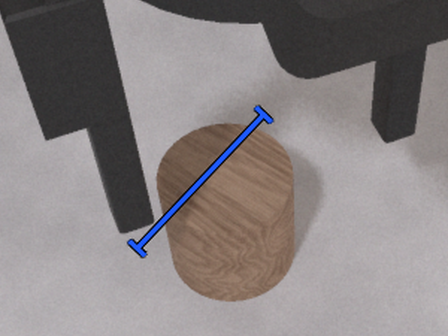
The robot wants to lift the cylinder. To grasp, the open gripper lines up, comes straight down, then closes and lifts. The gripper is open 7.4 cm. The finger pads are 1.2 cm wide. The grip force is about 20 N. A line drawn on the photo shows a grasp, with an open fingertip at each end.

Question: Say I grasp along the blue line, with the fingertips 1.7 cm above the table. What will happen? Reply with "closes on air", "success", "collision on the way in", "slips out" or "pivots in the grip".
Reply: slips out
